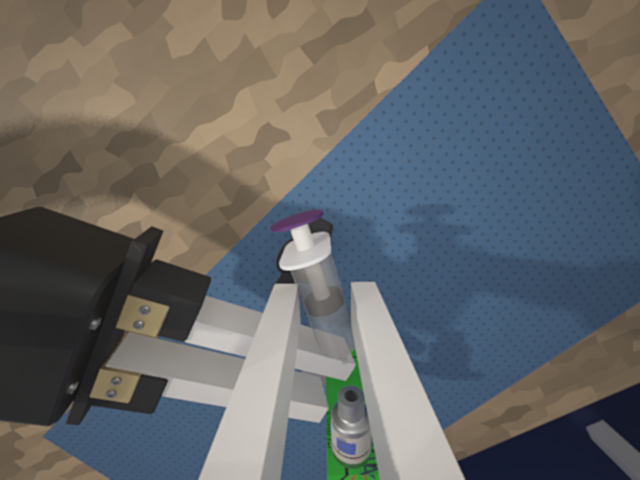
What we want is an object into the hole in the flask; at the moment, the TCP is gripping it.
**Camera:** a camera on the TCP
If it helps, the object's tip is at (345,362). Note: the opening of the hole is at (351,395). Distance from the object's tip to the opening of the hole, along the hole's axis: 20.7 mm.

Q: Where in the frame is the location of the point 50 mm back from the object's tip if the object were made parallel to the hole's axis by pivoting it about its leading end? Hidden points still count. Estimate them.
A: (344,281)
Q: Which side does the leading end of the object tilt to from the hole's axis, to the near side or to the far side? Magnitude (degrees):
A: Far side, 3 deg
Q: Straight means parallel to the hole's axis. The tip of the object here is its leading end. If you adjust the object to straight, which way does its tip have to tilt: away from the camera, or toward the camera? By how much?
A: Toward the camera, 3 degrees
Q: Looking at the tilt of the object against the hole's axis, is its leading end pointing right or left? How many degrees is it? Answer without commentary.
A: Right, 15 deg
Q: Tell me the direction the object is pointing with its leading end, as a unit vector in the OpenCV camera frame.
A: [0.29, 0.92, 0.28]
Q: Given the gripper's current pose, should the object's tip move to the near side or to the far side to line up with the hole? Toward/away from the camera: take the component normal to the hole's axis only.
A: Near side
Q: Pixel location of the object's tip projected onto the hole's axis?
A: (351,365)
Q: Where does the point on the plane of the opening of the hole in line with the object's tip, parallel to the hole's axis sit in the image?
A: (345,391)
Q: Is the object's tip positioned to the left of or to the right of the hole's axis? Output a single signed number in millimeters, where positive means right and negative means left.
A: -3.6
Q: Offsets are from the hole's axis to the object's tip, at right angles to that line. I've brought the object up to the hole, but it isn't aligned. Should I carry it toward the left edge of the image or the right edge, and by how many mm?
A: The right edge, 3.6 mm
